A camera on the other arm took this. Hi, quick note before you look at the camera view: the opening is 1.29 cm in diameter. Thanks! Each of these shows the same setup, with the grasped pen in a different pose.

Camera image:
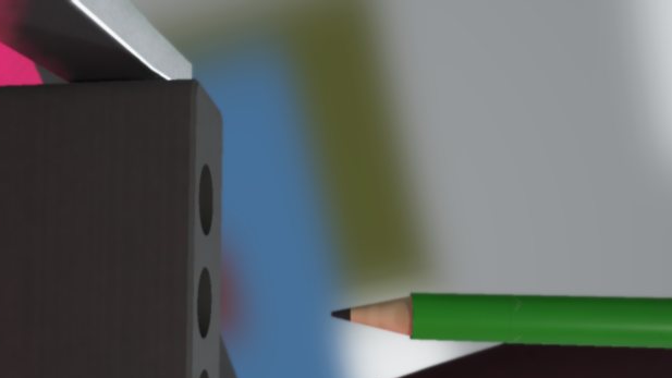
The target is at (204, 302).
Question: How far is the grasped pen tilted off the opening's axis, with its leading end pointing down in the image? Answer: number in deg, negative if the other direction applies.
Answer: 0

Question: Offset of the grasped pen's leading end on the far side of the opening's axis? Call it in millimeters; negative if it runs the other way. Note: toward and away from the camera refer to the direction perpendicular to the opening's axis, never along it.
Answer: -1

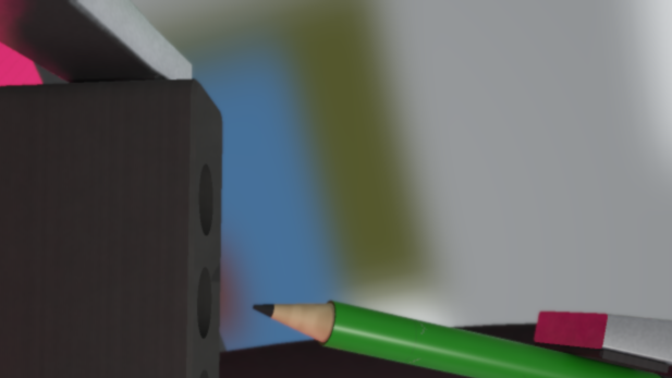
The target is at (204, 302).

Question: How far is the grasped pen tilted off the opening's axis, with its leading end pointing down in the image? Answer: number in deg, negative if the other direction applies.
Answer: -11

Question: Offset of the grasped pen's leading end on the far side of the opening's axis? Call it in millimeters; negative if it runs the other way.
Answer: -5

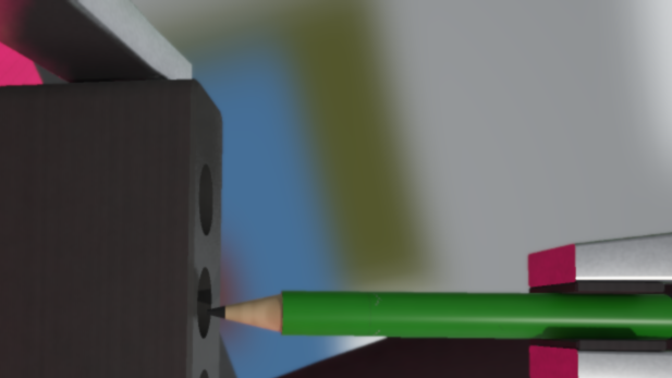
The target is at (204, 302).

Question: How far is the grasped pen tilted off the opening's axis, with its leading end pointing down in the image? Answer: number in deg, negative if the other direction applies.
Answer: 1

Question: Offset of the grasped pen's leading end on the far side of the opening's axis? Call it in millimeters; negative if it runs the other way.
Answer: 0

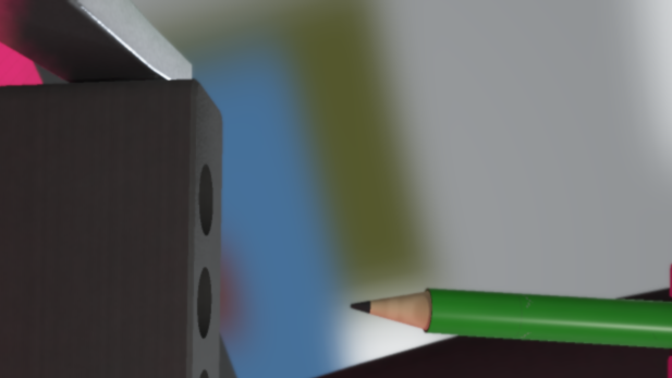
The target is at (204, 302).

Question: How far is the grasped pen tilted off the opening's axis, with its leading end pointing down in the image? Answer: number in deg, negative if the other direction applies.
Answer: -2

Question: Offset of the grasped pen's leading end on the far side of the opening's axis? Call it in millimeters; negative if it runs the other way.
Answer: 3

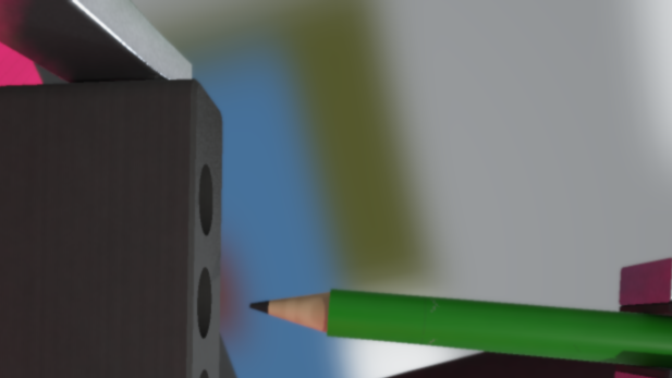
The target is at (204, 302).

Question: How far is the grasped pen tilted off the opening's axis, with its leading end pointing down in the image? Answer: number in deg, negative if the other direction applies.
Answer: -4

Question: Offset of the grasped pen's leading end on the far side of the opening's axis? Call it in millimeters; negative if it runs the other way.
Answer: -5

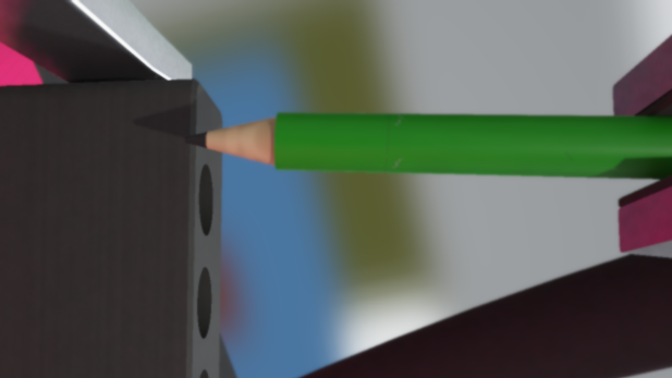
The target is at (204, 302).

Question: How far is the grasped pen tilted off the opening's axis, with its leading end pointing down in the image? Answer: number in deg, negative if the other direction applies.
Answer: -2

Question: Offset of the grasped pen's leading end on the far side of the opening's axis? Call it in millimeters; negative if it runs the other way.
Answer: -22

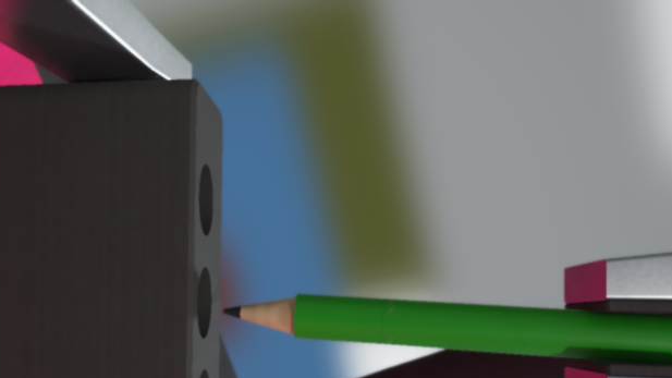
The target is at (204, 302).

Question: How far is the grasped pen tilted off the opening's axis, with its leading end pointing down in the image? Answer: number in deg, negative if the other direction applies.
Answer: -2

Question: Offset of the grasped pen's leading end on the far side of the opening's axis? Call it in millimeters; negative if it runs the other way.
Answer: 3

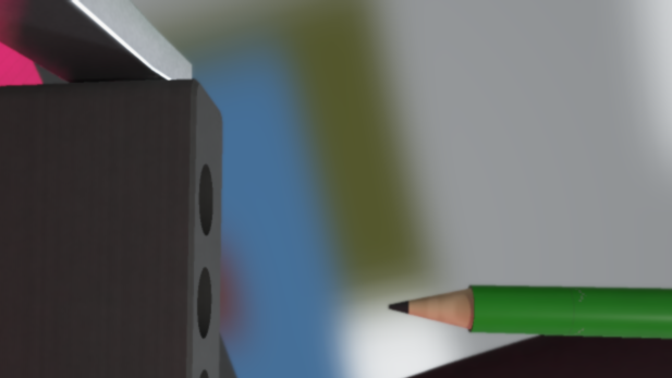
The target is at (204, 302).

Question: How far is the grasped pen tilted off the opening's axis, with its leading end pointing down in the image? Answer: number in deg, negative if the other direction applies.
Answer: 0

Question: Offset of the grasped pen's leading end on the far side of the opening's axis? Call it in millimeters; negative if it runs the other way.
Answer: 0
